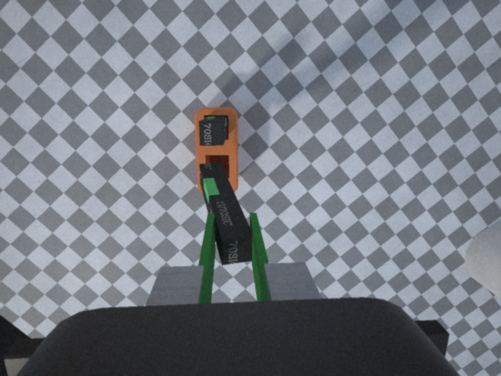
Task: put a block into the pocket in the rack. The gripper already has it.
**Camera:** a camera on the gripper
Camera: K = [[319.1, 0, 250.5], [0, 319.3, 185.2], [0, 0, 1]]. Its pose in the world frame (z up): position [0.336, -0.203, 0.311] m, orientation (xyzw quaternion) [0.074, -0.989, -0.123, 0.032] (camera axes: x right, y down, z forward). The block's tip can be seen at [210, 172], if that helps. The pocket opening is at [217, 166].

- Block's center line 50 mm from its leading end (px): [223, 211]
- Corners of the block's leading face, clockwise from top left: [200, 164], [219, 163], [219, 180], [200, 182]
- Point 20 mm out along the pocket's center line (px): [215, 172]
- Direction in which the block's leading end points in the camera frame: [-0.25, -0.45, 0.86]
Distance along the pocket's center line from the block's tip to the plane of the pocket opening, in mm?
Can't tell exactly from nearly end-on: about 10 to 36 mm. A side view would help.
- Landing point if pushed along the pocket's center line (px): [213, 164]
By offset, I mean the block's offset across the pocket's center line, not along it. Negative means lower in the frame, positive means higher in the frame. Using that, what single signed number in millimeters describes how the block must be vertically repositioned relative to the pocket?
-2.1 mm
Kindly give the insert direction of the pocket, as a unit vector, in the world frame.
[0.00, 0.00, -1.00]
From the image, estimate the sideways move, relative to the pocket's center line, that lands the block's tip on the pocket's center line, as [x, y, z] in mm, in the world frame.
[-3.2, 1.6, 0.0]
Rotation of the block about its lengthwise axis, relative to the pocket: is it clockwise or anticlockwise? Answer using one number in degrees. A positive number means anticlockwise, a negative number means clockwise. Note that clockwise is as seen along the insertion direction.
0
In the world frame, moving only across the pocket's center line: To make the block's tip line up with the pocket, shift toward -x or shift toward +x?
-x
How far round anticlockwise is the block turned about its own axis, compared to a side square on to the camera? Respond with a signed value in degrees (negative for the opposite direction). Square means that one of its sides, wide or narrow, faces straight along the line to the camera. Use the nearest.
-16
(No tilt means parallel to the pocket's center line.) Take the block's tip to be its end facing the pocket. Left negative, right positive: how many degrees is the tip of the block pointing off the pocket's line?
-12°
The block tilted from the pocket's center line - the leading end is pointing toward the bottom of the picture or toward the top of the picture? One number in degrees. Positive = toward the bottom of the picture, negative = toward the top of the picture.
-13
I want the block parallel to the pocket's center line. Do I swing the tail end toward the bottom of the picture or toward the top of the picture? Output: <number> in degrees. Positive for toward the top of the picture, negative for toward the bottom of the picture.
+13
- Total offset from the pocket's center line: 3.6 mm
